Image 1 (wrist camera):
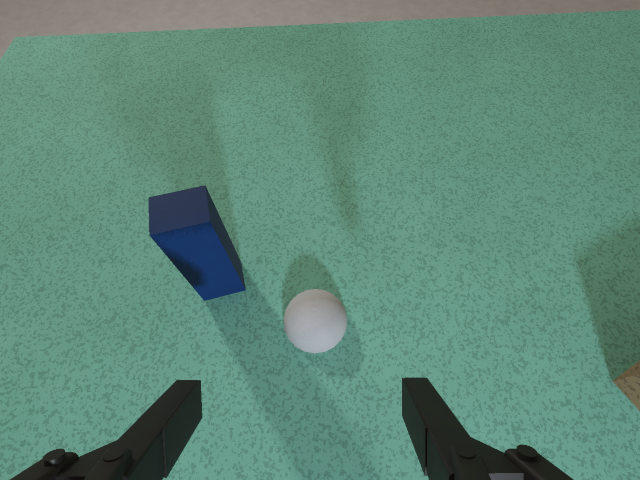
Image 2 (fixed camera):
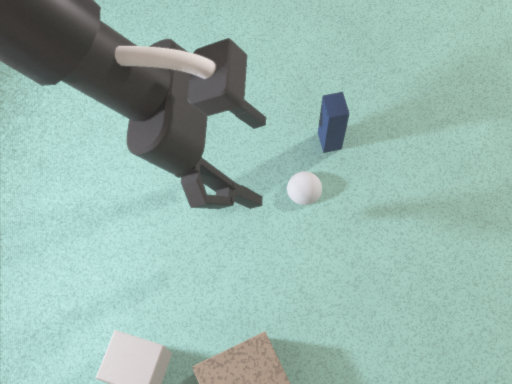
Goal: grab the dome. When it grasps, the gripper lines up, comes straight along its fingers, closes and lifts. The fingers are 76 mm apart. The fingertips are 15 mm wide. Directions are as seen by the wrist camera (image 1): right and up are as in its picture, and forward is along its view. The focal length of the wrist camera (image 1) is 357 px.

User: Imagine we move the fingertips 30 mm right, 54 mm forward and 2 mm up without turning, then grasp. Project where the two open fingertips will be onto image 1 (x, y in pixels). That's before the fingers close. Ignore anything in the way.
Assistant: [291, 349] and [434, 347]

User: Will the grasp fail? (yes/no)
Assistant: yes

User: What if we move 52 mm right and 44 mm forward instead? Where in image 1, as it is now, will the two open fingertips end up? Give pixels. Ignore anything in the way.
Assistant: [334, 360] and [486, 358]

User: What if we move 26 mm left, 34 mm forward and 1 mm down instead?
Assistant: [171, 368] and [330, 366]
